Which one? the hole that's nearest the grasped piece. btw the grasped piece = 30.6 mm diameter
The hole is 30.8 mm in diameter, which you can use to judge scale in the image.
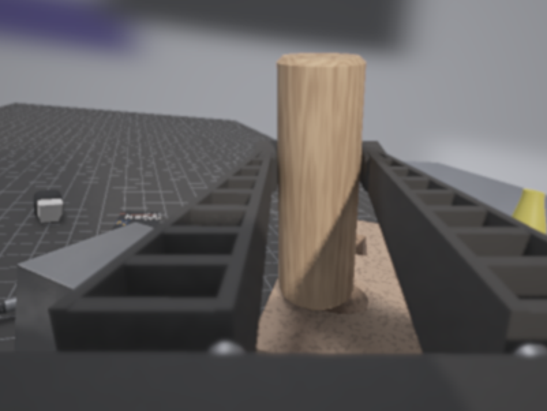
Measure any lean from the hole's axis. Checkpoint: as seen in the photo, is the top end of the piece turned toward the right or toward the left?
left
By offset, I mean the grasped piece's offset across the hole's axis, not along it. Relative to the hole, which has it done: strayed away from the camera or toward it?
toward
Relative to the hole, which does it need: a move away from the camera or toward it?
away
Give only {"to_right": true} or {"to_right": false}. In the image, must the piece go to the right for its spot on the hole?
{"to_right": true}
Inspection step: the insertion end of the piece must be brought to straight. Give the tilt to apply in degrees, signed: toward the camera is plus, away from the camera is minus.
11°
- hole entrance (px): [333, 290]
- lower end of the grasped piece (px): [315, 286]
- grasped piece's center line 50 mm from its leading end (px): [318, 173]
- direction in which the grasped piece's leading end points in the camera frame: [0.00, 0.96, 0.28]
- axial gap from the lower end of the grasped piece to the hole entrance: 4.1 mm
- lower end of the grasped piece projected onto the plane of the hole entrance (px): [314, 296]
